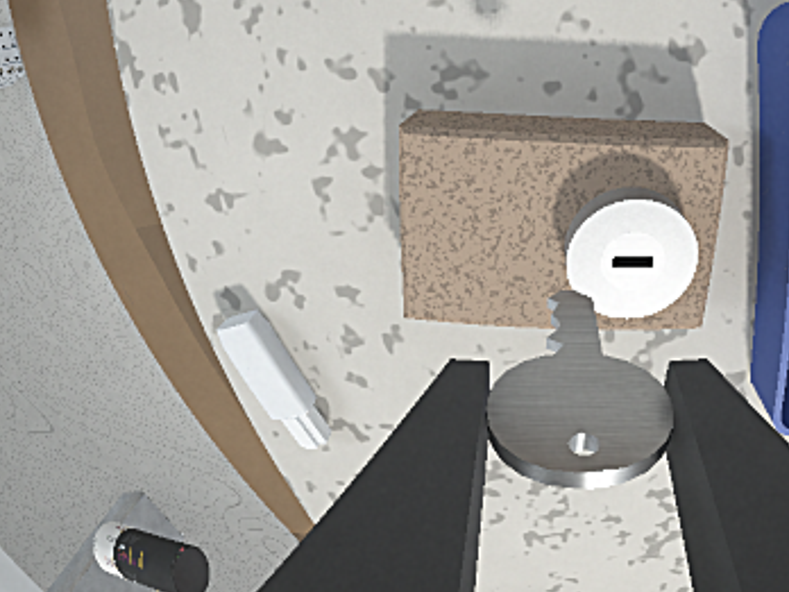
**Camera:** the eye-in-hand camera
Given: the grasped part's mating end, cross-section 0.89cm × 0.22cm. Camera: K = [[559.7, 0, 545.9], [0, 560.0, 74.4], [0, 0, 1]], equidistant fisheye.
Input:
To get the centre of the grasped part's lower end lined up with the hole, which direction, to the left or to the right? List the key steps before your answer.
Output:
Tip at [567, 295], hole at [633, 261]
Gap along the axis ≈ 20.4 mm
Pushed straight in, it lands at [563, 251]
Its miss has a component of 65.3 px to the left
Scale that way ≈ 4.44 px/mm
Offset = 65.3 / 4.44 = 14.7 mm
So: right

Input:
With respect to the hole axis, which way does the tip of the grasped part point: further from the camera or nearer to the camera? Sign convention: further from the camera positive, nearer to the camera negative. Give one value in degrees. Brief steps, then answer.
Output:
If it were straight, the grasped part would be seen about 29° from end-on
It's seen about 31° from end-on
Its back end leans 31 - 29 = 2° further from the camera, so its tip points nearer to the camera
So: -2

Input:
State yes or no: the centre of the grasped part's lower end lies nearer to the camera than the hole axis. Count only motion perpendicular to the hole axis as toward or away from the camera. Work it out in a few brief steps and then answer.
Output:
Tip at [567, 295], hole at [633, 261]
Gap along the axis ≈ 20.4 mm
Pushed straight in, it lands at [563, 251]
Its miss has a component of 25.8 px nearer to the camera
Scale that way ≈ 3.92 px/mm
Offset = 25.8 / 3.92 = 6.6 mm
So: yes
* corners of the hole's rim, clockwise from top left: [612, 255], [654, 256], [653, 267], [611, 267]
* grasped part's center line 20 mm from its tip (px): [574, 357]
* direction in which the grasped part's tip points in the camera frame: [-0.02, -0.15, 0.99]
